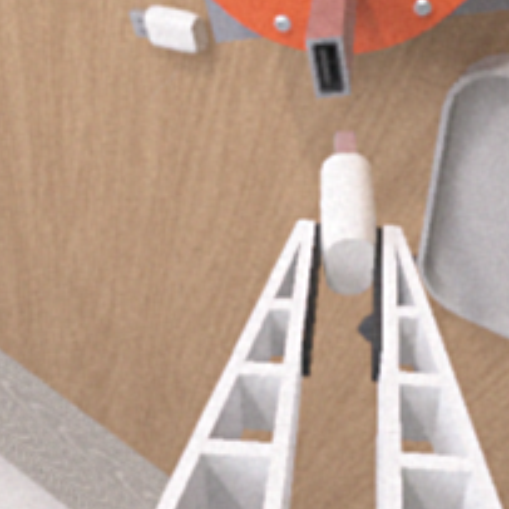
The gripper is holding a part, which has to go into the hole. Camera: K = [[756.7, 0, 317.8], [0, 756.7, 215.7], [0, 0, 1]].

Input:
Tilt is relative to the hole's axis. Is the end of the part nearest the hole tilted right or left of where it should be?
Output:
left

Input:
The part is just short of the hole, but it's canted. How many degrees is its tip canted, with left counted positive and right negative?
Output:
+4°

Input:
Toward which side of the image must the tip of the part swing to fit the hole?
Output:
Right

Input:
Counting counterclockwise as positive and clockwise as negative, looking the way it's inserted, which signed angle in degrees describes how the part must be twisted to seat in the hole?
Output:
10°

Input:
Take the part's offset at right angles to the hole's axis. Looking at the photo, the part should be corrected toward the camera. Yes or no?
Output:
Yes

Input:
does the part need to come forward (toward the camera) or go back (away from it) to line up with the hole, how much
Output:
forward, 10 mm

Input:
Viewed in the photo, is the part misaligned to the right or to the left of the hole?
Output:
Right

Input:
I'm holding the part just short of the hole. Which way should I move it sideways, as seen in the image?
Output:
Left.

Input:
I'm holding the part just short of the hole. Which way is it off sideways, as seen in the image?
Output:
Right.
